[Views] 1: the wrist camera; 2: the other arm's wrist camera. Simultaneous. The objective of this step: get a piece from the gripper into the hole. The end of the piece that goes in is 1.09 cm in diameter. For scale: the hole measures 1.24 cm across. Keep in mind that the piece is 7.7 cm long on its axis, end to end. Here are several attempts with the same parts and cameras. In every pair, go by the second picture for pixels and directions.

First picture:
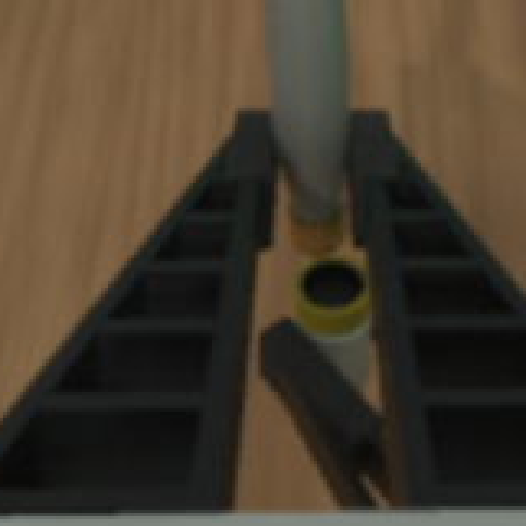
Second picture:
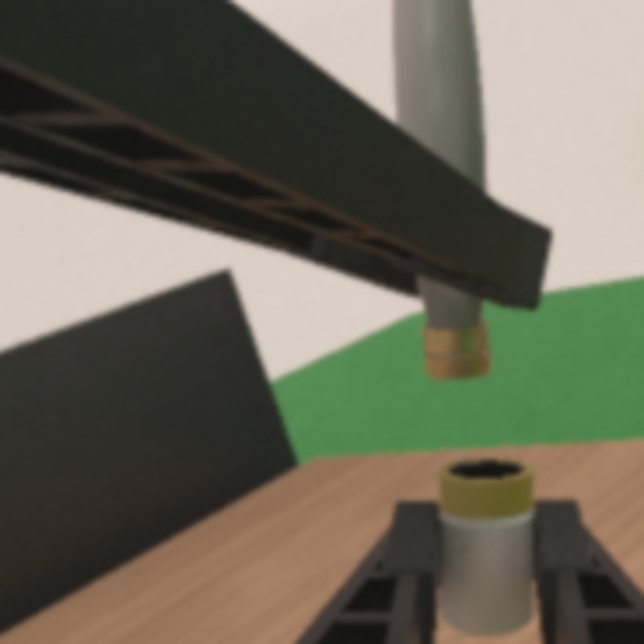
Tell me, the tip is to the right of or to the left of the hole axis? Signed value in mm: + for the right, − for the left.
-4.5
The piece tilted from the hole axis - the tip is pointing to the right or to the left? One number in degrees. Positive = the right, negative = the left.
3
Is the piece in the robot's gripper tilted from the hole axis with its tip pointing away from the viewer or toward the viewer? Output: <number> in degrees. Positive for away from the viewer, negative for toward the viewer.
1
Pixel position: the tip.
[458, 373]
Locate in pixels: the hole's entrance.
[486, 469]
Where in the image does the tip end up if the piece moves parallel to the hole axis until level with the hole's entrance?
[459, 471]
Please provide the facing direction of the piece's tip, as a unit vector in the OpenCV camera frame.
[0.06, 0.98, 0.20]

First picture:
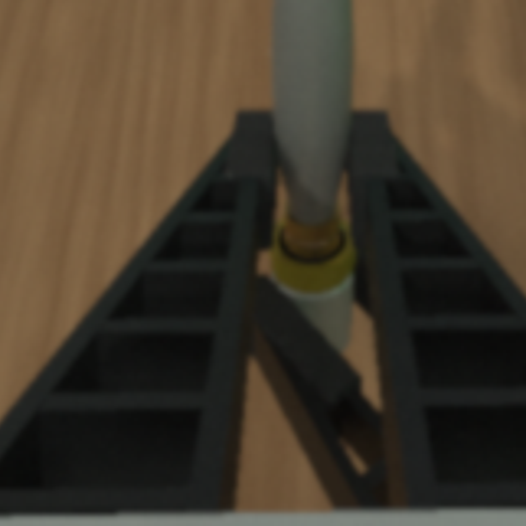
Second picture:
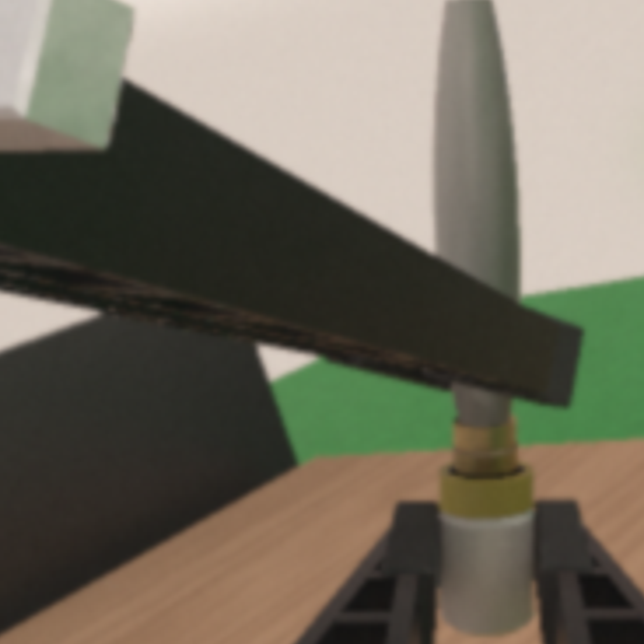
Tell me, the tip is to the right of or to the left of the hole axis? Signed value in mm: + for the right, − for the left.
0.0
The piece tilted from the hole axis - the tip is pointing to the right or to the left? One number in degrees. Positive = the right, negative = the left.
1
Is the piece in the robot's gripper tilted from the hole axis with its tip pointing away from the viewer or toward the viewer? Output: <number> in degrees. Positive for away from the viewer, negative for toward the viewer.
2
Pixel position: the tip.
[486, 467]
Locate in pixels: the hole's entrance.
[486, 469]
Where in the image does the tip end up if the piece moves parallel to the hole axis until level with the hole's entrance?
[486, 469]
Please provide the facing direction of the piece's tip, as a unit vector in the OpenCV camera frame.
[0.03, 0.98, 0.20]

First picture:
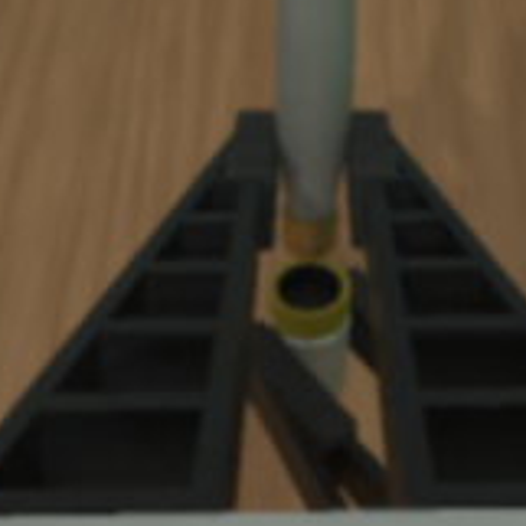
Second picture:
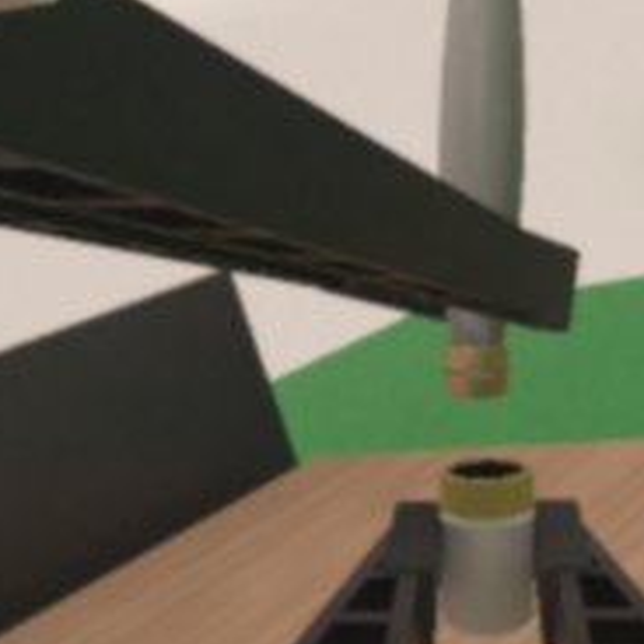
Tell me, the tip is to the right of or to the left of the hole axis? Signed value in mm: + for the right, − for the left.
-1.5
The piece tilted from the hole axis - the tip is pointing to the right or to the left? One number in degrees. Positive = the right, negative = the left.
-2
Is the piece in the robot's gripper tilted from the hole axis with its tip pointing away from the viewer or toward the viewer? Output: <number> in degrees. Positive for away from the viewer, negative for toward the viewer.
-1
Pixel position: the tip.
[476, 392]
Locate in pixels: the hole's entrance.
[486, 469]
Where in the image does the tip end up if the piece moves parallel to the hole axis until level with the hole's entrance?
[477, 472]
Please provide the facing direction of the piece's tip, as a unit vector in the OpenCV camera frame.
[-0.03, 0.99, 0.15]
